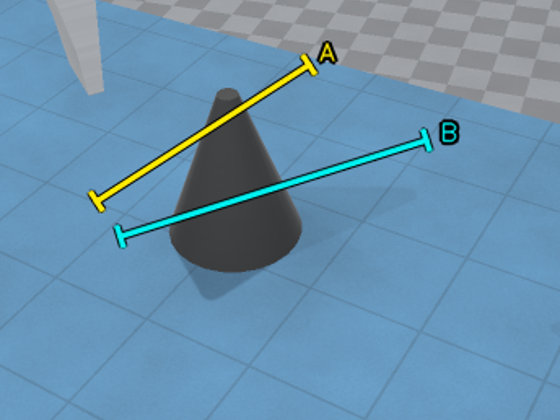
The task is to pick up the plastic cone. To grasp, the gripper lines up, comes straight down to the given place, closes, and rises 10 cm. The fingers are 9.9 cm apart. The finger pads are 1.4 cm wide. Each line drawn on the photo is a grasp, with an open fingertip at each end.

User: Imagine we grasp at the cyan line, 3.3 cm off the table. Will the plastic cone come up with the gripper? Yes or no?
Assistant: No
